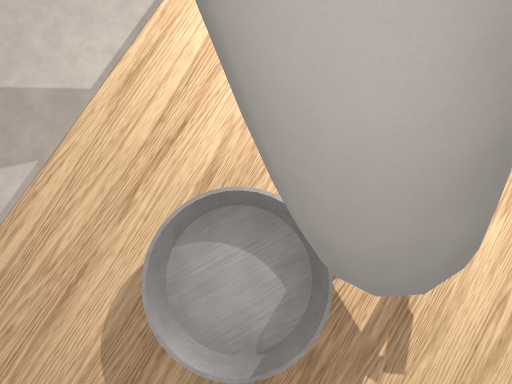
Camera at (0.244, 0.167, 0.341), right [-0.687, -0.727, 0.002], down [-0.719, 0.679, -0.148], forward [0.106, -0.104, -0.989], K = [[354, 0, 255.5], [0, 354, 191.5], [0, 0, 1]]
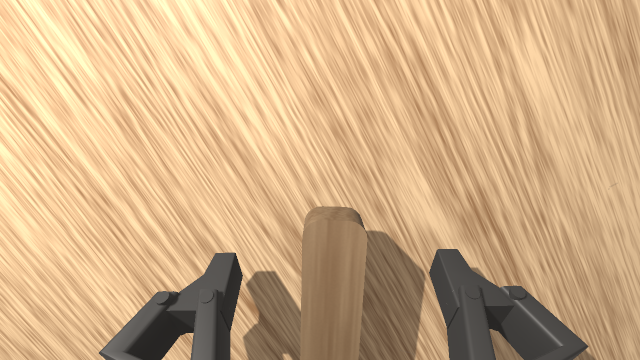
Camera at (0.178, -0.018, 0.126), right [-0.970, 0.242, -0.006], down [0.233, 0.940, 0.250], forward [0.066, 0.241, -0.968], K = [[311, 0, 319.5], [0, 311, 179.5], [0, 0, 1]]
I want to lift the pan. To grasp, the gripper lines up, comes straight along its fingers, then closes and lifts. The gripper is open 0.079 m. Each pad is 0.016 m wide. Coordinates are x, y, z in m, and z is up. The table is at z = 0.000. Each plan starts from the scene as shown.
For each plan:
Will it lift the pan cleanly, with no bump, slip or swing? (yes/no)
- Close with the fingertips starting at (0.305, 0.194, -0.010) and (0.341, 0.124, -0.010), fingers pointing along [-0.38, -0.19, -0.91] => no
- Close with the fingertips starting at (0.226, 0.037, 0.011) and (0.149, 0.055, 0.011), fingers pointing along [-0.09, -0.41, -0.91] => no
